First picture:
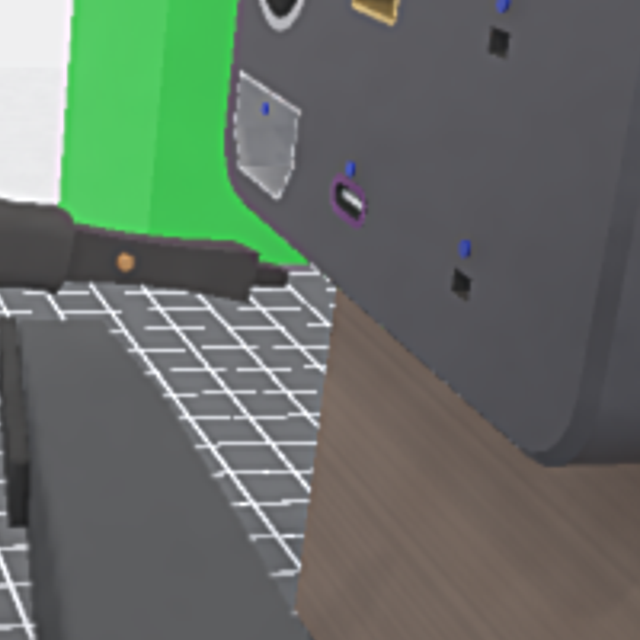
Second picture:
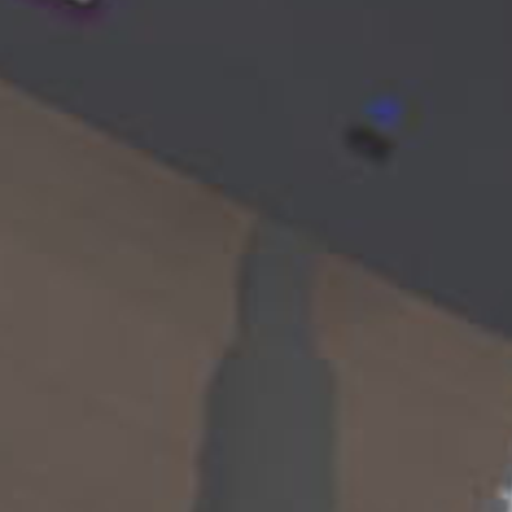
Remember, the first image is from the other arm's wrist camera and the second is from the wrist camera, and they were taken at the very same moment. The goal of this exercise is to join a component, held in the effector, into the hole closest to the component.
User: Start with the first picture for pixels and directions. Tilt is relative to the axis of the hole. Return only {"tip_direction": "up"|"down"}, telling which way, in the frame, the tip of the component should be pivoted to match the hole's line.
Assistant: {"tip_direction": "up"}

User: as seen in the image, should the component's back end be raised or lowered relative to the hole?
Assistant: it should be lowered.

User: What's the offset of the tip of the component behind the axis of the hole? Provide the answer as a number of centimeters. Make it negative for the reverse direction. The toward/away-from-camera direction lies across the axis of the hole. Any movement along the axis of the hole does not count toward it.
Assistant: 0.32

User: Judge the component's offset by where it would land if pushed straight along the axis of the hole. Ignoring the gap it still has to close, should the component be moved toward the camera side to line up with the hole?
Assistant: Yes

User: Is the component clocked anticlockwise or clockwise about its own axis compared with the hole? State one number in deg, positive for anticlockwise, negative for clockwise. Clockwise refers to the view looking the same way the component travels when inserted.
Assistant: 5

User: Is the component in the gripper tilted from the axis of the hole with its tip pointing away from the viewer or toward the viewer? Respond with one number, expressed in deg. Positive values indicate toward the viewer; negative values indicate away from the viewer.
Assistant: -13

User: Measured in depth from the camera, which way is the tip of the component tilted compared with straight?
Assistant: Away from the camera
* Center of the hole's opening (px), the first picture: [460, 285]
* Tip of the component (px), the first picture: [279, 276]
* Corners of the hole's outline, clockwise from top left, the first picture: [454, 267], [471, 279], [467, 303], [450, 290]
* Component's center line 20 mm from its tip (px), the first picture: [120, 256]
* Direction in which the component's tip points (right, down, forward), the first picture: [0.92, 0.10, 0.37]
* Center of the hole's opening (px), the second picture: [367, 144]
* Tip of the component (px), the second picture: [279, 233]
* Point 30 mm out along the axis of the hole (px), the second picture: [285, 318]
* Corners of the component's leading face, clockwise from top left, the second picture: [263, 215], [304, 229], [295, 252], [254, 238]
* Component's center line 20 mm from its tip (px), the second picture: [273, 345]
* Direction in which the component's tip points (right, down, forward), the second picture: [0.13, -0.28, 0.95]
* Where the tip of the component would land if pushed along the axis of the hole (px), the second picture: [333, 126]
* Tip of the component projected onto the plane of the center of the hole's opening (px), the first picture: [447, 274]

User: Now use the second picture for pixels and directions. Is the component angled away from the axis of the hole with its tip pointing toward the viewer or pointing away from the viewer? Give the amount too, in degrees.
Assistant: 10 deg away

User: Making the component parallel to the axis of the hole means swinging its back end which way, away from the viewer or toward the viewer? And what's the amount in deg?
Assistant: 10 deg away

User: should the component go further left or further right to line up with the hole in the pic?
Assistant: further right

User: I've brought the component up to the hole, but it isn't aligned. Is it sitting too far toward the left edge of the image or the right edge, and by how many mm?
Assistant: The left edge, 3.5 mm
